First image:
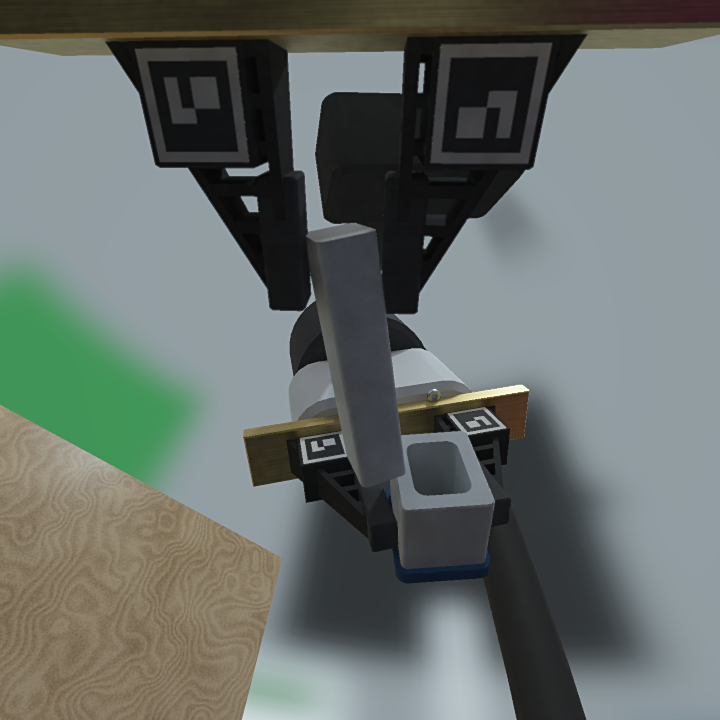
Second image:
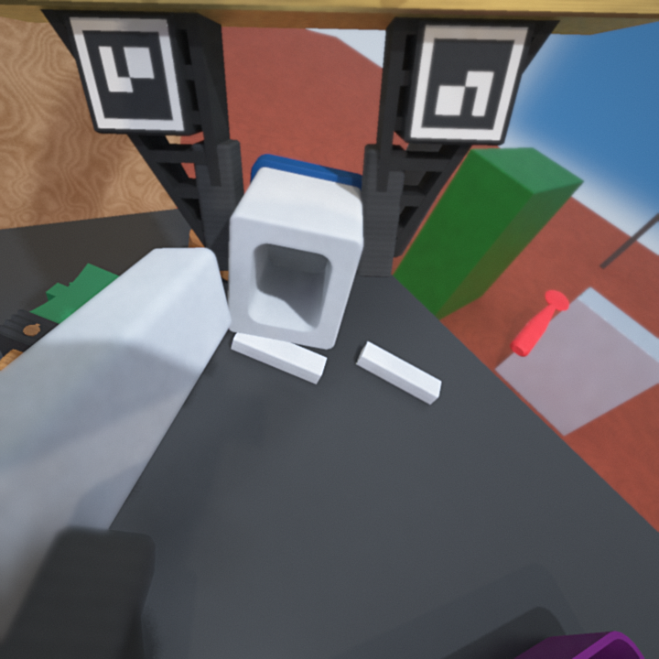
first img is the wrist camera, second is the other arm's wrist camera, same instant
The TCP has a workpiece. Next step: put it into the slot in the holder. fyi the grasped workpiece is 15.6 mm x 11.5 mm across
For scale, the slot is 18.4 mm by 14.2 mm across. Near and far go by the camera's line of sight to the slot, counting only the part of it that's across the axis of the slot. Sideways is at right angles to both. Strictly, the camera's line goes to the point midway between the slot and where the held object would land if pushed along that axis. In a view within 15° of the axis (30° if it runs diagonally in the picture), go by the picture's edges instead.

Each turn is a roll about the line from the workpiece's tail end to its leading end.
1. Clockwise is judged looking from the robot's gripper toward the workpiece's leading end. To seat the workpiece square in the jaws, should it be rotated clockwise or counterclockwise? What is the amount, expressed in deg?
clockwise, 21.4°
